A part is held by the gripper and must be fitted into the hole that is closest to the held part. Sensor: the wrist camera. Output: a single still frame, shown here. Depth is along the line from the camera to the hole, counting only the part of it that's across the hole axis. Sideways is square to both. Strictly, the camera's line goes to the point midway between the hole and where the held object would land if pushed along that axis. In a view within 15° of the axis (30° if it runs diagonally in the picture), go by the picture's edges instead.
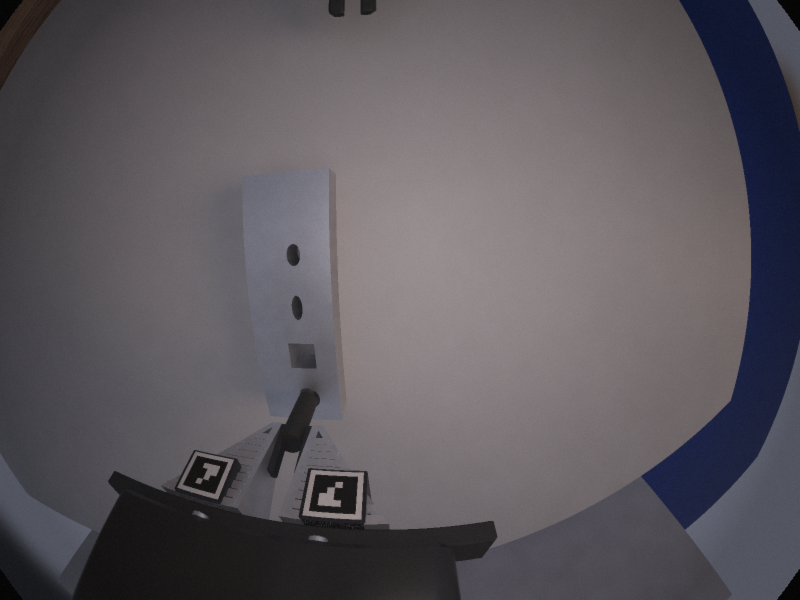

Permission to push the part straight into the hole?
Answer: Yes. It's lined up and straight, so guide it straight in.

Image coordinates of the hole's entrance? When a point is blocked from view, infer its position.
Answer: [308, 398]

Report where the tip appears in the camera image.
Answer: [307, 400]

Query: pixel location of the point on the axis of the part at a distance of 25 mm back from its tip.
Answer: [292, 436]

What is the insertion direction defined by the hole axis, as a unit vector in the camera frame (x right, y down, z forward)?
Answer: [-0.03, -0.25, 0.97]

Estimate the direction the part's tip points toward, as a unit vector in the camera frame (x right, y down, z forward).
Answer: [-0.03, -0.25, 0.97]

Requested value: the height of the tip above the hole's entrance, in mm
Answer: 2.1 mm

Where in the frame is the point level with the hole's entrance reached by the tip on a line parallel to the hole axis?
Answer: [308, 397]
